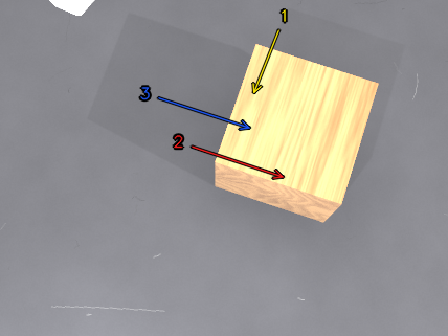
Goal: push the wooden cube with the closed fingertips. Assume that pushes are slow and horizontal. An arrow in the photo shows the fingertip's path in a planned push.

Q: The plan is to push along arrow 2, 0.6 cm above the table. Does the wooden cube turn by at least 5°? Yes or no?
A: Yes
